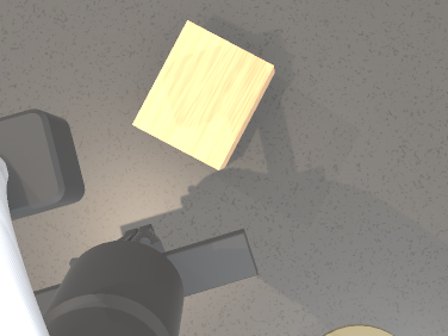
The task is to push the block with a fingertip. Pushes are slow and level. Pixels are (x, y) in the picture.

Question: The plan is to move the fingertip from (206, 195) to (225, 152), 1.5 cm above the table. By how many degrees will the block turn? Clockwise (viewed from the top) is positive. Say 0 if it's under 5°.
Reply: -15
